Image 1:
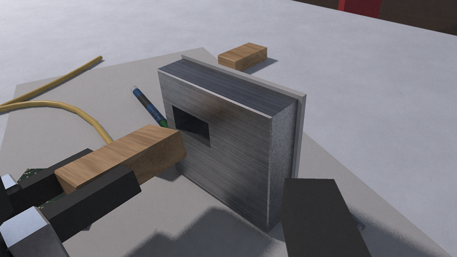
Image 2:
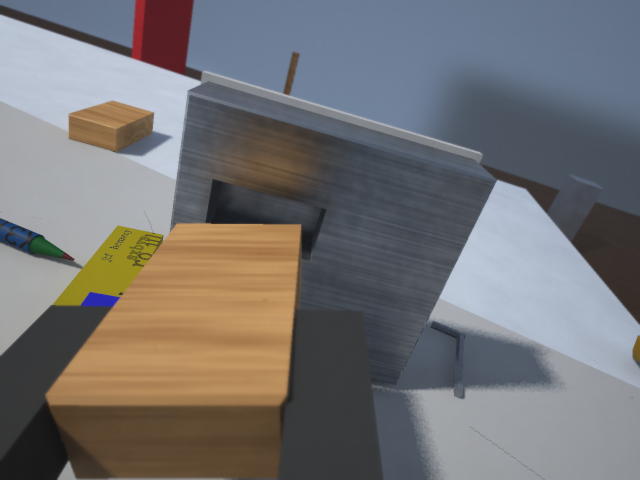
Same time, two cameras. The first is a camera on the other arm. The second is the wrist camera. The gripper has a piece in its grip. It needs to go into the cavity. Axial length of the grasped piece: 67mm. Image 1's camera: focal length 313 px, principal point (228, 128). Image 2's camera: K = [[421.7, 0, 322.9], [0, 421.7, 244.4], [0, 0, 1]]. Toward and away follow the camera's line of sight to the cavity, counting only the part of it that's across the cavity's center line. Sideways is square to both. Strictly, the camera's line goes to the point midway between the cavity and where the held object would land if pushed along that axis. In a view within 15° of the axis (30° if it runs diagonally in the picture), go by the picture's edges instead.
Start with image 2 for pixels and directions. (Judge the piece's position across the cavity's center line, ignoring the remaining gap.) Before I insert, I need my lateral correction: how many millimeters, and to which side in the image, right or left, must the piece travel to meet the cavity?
3.5 mm, right

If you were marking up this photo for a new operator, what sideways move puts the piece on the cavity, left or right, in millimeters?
Right, 3.5 mm

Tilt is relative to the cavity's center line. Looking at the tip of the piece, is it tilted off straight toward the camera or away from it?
Away

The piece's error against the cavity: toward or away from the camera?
Away

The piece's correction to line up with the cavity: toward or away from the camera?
Toward

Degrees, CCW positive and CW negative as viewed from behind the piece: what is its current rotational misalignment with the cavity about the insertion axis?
15°

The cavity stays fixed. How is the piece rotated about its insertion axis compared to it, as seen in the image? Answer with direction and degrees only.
counterclockwise 15 degrees

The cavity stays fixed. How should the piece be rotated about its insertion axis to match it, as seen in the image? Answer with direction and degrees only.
clockwise 15 degrees
